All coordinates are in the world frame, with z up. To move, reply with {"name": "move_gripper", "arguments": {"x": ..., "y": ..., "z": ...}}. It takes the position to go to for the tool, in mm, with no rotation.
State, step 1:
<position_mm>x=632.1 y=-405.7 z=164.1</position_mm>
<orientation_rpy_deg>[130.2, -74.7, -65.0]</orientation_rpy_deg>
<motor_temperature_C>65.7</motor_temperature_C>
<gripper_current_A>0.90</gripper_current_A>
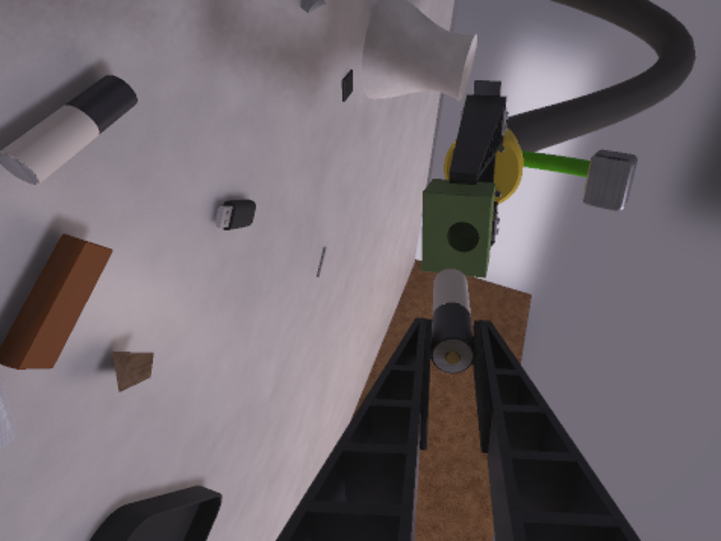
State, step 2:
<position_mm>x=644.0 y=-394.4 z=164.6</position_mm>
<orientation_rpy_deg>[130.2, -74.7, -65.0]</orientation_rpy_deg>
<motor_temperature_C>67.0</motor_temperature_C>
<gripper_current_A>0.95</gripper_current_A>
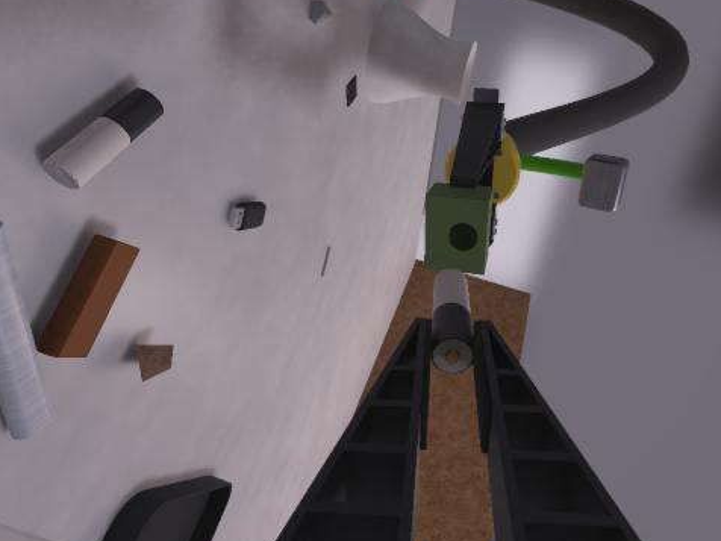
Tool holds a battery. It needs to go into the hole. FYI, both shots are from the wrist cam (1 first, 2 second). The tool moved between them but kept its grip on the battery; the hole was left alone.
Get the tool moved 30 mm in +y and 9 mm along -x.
{"name": "move_gripper", "arguments": {"x": 635.0, "y": -364.4, "z": 164.6}}
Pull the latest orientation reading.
[130.2, -74.7, -65.0]
